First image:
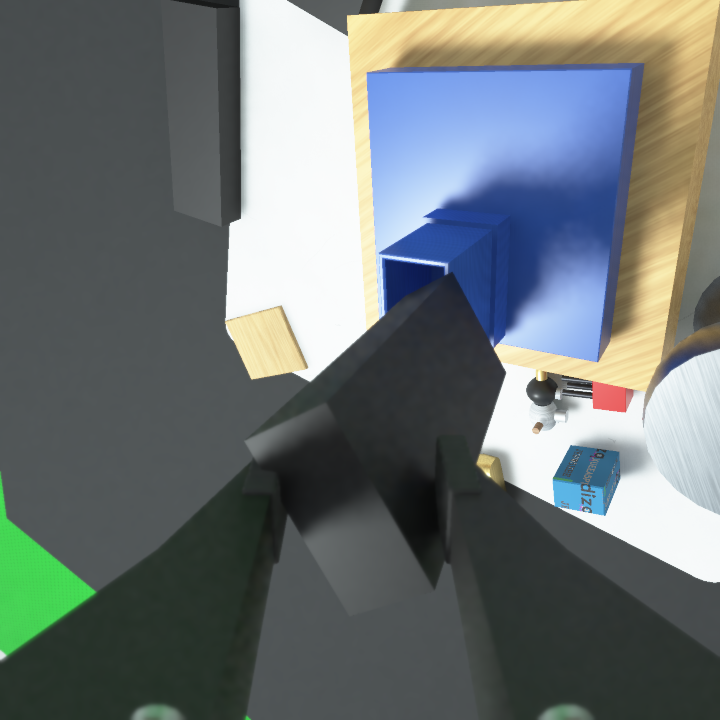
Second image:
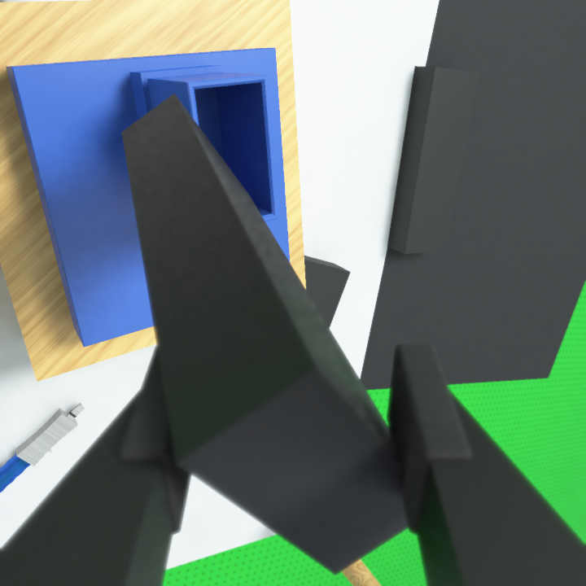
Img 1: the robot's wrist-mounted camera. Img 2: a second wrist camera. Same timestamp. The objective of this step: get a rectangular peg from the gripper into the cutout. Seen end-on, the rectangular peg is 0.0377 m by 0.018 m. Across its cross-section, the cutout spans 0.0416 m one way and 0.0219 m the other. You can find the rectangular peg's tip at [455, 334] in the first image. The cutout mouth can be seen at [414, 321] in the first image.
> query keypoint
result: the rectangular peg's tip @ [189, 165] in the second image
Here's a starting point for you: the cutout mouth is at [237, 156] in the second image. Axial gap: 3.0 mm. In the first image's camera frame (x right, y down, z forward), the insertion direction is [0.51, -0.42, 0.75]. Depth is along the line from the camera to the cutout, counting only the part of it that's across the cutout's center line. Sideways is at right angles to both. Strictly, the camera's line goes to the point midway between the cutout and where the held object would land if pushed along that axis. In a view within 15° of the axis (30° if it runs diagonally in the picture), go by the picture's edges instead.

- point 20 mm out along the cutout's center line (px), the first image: [385, 344]
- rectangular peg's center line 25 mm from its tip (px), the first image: [440, 357]
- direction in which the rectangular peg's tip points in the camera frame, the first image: [0.30, -0.30, 0.90]
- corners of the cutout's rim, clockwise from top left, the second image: [195, 89], [262, 82], [273, 214], [212, 227]
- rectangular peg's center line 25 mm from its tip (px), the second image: [204, 199]
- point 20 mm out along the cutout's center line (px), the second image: [267, 166]
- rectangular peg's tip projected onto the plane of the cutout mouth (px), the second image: [186, 164]
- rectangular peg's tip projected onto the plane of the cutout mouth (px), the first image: [459, 330]
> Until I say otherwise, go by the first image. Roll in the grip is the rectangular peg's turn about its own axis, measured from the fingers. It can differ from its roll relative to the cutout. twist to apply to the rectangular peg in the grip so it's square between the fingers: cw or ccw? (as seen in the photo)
cw
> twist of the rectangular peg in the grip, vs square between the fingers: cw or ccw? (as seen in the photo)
ccw
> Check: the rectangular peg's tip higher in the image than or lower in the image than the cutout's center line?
lower
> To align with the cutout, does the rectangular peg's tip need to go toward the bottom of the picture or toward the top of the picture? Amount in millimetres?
13 mm up
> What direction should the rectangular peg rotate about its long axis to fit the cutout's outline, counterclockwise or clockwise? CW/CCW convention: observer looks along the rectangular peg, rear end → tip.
clockwise
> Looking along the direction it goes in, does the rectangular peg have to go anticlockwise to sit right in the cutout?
No
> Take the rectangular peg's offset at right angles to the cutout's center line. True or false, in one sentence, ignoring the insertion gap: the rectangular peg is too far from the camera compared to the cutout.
False, it is not too far from the camera.
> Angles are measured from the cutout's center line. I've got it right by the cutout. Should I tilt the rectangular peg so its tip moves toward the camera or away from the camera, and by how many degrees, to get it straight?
Tip toward the camera, 16°
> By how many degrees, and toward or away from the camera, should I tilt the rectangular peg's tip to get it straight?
16 degrees, toward the camera.
